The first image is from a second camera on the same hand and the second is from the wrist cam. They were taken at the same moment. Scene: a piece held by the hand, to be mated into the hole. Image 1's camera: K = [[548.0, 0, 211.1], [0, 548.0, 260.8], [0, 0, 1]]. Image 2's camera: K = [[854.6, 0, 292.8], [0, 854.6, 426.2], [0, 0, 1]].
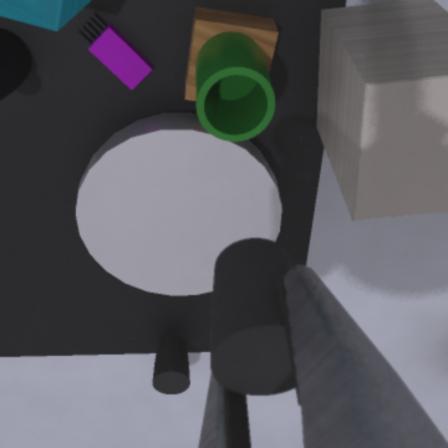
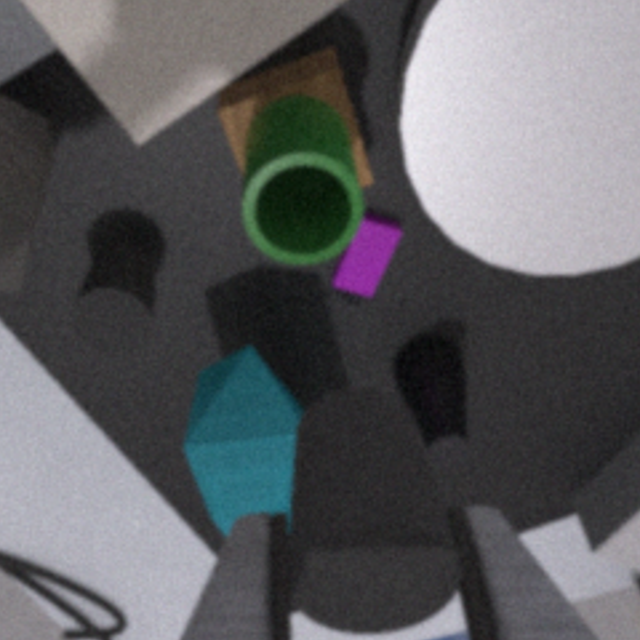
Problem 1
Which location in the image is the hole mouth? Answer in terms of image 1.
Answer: [235, 106]

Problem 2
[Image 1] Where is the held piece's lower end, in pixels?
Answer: [252, 267]

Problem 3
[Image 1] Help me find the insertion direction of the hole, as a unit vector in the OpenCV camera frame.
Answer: [-0.03, -0.65, 0.76]

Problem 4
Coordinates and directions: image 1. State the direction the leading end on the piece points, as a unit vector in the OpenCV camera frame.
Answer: [-0.03, -0.65, 0.76]

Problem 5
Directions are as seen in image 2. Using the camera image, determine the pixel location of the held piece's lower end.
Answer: [355, 434]

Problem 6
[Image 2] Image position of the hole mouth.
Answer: [303, 211]

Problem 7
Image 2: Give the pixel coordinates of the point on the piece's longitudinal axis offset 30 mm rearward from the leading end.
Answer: [374, 574]

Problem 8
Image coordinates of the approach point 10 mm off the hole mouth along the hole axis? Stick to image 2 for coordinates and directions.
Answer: [304, 230]

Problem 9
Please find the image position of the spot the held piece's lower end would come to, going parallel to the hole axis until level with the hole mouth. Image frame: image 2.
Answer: [325, 204]

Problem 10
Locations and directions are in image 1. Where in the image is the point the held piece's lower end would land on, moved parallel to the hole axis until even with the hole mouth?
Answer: [232, 119]

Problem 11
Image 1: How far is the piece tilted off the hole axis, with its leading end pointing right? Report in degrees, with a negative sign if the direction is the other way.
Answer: 0

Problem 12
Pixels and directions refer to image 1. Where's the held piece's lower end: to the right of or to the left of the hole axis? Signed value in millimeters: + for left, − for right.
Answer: 1.8

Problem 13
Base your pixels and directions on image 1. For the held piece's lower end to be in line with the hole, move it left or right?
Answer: Right

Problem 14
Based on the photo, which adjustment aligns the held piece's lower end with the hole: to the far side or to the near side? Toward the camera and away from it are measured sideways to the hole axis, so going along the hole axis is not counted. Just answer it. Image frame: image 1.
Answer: Near side
